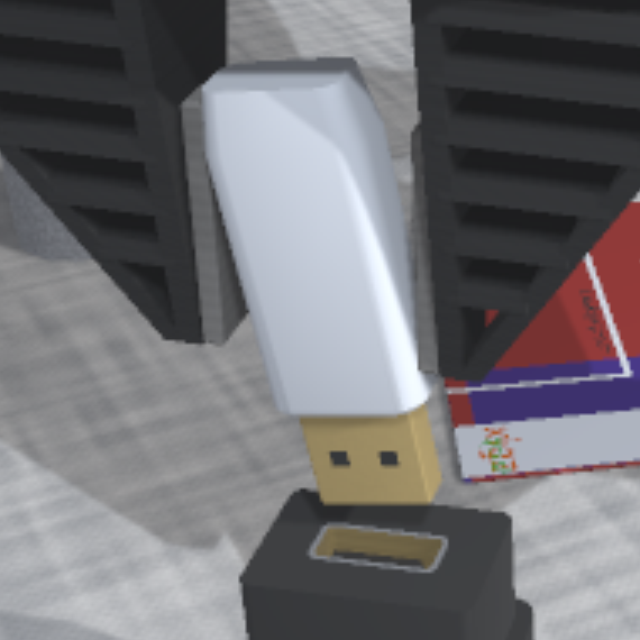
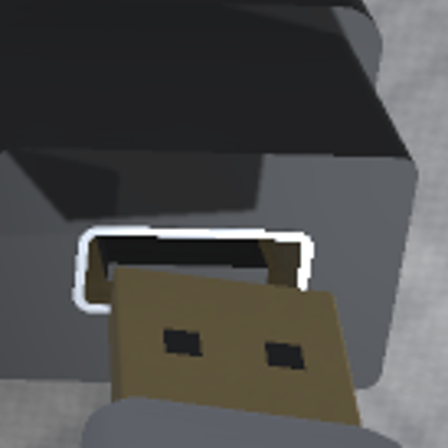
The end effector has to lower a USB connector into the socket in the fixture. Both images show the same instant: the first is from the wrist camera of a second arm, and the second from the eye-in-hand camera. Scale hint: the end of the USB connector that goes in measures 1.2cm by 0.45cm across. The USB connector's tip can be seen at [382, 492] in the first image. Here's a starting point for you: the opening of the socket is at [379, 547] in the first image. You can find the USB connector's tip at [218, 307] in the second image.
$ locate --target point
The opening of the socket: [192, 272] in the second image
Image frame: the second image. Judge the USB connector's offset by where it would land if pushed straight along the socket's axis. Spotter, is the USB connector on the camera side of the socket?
Yes

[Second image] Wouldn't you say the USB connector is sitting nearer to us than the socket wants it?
Yes
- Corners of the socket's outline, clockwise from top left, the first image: [329, 526], [444, 540], [430, 569], [312, 555]
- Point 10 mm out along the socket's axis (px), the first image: [372, 468]
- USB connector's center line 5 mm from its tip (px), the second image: [227, 372]
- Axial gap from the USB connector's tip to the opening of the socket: 5.5 mm
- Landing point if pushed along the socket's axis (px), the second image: [197, 242]
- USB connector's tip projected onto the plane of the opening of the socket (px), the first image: [386, 535]
